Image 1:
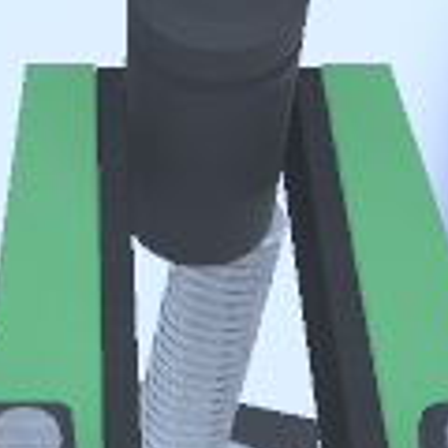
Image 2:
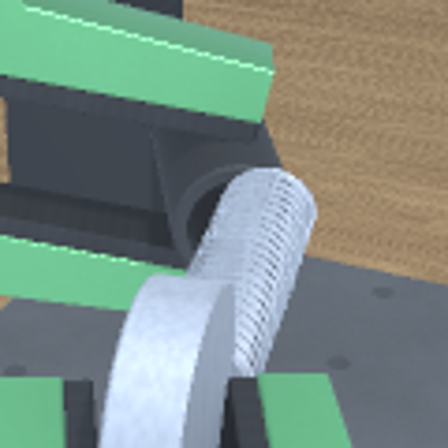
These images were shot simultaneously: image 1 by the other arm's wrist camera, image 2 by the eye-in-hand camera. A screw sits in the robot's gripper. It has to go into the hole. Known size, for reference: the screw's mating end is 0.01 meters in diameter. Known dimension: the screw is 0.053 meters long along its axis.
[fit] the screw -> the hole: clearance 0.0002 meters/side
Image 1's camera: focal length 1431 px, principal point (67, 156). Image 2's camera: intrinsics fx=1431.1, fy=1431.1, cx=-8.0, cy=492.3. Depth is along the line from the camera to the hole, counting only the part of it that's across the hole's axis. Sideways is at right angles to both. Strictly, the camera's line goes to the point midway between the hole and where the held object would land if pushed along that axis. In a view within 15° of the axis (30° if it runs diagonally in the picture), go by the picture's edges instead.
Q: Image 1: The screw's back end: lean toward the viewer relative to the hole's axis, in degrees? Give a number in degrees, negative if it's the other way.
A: 18.4
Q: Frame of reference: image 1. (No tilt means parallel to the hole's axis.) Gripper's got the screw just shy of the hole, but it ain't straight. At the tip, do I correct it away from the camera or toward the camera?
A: Toward
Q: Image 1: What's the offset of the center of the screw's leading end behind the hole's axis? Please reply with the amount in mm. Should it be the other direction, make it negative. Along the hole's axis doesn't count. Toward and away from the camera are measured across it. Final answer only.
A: 3
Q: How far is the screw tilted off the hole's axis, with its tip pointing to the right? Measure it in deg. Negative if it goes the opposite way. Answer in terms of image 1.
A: 5.7
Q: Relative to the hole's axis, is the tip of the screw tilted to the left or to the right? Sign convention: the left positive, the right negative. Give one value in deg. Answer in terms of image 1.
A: -5.7
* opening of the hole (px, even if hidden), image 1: (198, 206)
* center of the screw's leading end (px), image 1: (236, 210)
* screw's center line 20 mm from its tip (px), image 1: (197, 366)
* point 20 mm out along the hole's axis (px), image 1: (187, 320)
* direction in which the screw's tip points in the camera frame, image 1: [0.13, -0.81, -0.58]
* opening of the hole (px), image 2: (236, 227)
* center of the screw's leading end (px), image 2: (268, 209)
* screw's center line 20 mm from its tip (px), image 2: (227, 310)
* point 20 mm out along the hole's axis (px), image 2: (262, 313)
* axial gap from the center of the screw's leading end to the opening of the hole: 4 mm
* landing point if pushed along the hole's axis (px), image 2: (263, 195)
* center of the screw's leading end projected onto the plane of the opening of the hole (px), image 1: (239, 188)
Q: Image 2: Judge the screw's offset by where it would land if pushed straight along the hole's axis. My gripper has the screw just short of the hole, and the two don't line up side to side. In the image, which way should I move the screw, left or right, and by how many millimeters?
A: Left, 4 mm
